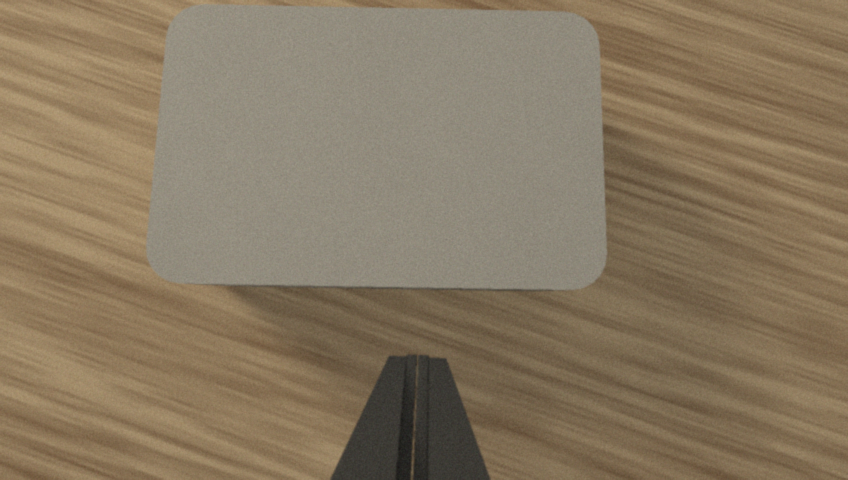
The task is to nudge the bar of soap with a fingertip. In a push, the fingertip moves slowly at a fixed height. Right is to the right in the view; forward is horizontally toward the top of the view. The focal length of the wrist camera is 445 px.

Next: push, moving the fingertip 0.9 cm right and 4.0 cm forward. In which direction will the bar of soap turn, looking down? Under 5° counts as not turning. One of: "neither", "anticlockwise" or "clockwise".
anticlockwise
